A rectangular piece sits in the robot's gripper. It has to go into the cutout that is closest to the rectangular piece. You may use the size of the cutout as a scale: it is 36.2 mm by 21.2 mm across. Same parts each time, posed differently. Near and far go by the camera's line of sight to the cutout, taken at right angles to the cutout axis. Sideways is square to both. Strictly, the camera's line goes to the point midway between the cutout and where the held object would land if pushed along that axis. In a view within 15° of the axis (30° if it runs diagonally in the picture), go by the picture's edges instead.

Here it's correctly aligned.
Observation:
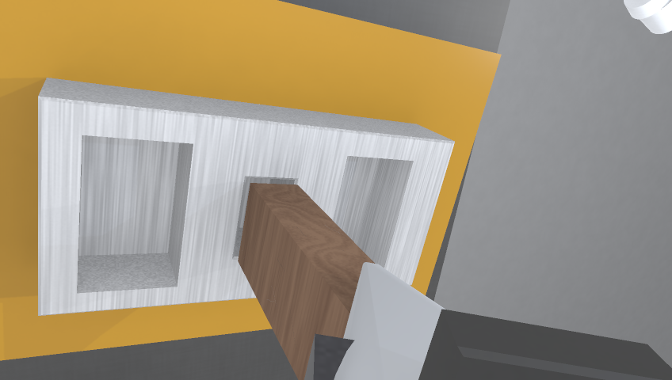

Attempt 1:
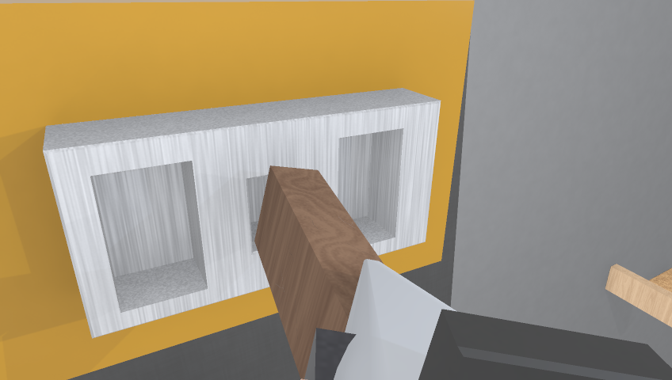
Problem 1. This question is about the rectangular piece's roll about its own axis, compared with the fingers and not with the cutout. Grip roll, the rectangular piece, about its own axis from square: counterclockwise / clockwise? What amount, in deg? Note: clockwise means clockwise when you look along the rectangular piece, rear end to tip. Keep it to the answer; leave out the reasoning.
clockwise, 0.3°
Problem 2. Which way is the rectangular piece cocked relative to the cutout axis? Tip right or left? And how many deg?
right, 9.6°
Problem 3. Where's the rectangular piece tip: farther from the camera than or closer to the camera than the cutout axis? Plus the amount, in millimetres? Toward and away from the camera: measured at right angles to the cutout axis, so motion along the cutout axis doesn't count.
closer, 8 mm
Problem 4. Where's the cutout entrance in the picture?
(273,212)
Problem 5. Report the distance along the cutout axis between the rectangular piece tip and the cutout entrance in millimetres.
13 mm

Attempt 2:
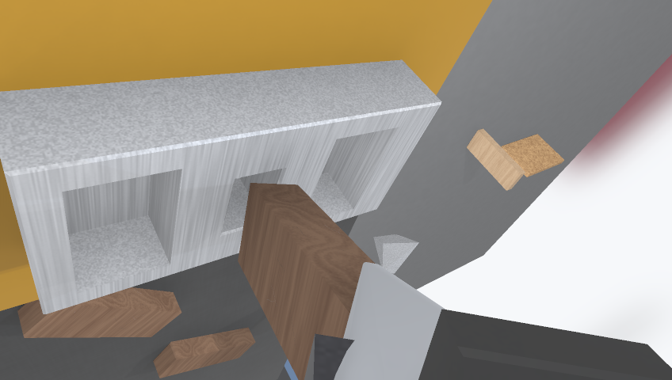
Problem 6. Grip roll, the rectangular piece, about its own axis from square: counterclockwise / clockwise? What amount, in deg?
0.0°
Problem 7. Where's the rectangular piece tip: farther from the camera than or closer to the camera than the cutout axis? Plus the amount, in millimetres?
farther, 2 mm
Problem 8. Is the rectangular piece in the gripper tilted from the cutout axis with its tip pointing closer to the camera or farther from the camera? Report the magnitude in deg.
farther, 30.1°
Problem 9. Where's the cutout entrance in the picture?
(252,203)
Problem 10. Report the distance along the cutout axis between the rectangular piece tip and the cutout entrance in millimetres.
10 mm

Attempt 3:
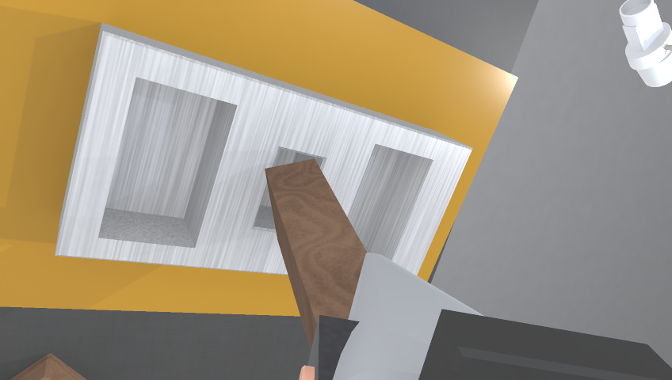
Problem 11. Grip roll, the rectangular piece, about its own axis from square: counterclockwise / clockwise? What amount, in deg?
counterclockwise, 19.3°
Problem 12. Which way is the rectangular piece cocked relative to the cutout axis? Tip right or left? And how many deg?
right, 10.7°
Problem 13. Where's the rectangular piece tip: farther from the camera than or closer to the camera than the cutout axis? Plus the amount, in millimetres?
0 mm
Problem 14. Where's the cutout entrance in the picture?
(289,193)
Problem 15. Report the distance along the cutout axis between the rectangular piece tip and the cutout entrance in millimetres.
6 mm

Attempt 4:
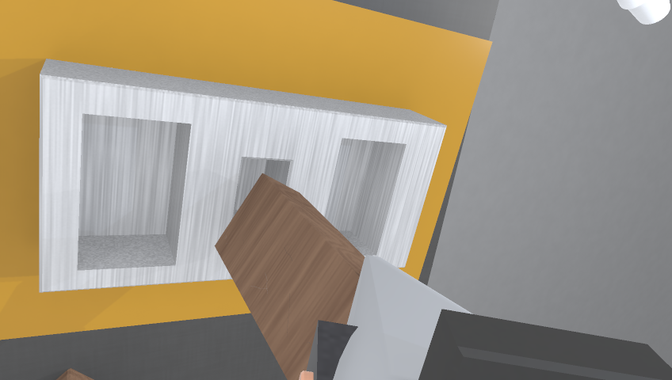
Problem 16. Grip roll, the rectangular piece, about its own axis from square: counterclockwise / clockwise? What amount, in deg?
clockwise, 24.8°
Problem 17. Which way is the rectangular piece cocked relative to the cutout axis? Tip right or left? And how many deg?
left, 1.2°
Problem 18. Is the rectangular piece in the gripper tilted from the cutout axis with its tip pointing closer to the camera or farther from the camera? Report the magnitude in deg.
closer, 2.7°
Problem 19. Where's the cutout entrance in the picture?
(261,199)
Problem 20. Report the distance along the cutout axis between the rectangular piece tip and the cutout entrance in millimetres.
10 mm

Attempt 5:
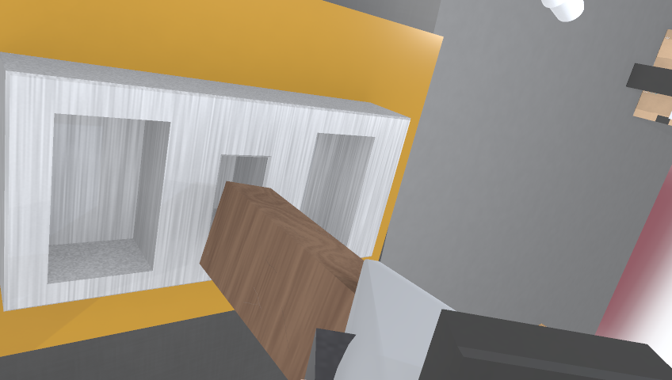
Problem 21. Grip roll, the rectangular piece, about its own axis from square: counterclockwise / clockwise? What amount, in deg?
clockwise, 10.6°
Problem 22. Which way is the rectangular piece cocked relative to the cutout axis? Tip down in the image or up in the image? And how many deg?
0.0°
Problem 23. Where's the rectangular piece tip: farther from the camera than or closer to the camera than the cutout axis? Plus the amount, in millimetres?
closer, 1 mm
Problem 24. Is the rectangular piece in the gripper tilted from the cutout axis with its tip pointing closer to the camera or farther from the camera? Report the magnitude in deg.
0.0°
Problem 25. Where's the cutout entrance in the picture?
(239,197)
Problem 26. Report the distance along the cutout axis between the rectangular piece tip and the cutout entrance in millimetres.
11 mm

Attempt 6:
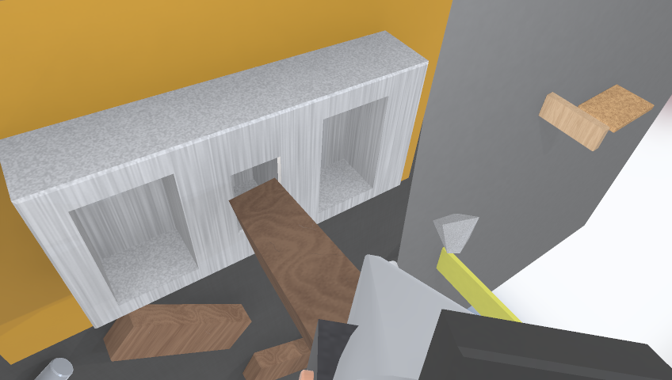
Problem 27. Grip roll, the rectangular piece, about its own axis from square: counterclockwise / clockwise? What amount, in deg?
counterclockwise, 31.0°
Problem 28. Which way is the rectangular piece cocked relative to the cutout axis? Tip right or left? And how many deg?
right, 0.1°
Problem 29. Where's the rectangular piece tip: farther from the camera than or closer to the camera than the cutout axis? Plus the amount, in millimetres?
closer, 3 mm
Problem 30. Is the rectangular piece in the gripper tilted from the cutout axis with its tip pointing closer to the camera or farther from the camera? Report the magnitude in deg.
farther, 22.3°
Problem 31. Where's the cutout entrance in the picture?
(258,197)
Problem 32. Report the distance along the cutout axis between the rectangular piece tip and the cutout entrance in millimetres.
16 mm

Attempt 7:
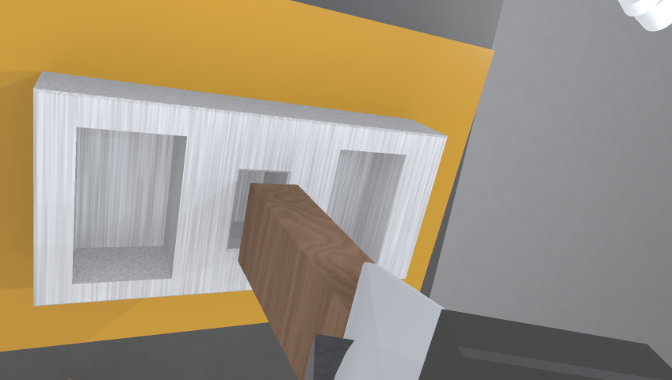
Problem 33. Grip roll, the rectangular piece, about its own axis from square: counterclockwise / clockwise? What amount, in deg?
0.0°
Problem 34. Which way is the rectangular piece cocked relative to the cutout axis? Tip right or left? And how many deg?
0.0°
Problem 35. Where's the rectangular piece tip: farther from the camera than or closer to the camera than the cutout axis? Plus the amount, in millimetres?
farther, 2 mm
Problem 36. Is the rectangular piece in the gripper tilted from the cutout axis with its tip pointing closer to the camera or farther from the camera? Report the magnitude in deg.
0.0°
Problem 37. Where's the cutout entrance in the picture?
(258,212)
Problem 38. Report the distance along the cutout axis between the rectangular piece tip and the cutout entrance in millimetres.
7 mm
